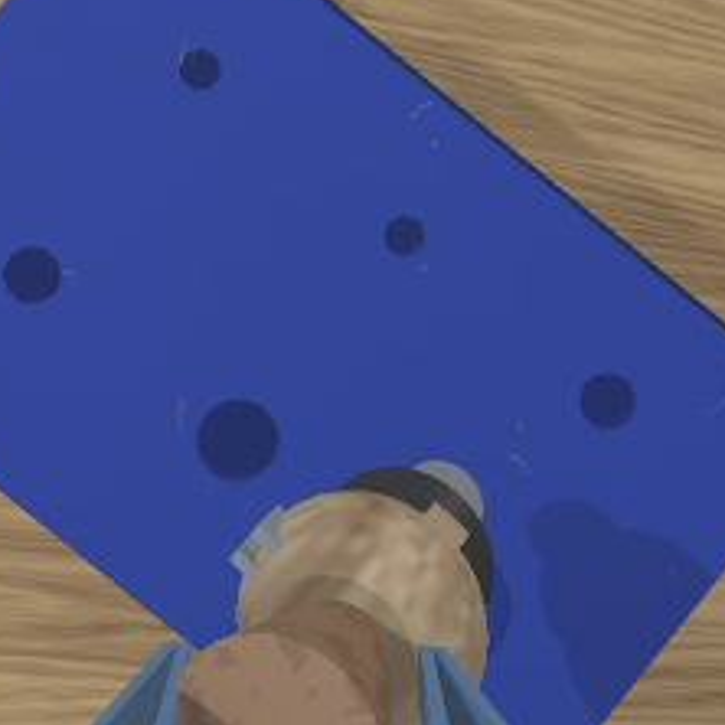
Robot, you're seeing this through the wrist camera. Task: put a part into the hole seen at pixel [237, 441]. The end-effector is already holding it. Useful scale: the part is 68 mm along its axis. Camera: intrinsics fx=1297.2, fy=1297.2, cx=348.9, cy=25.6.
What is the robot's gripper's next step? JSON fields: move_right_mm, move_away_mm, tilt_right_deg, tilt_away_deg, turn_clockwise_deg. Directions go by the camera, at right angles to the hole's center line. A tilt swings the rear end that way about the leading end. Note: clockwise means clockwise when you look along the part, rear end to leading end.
{"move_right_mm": -33.1, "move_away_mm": -0.9, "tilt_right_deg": 20, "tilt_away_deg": -2, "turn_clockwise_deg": 0}
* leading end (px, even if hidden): (441, 501)
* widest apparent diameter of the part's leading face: 85 px
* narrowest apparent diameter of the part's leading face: 75 px
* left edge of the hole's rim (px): (197, 442)
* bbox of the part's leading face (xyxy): [402, 461, 481, 542]
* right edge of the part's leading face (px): (481, 506)
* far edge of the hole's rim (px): (238, 482)
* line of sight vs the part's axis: 26.1°
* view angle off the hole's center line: 17.8°
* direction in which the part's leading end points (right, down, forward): [0.32, -0.03, 0.95]
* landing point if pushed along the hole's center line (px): (426, 440)
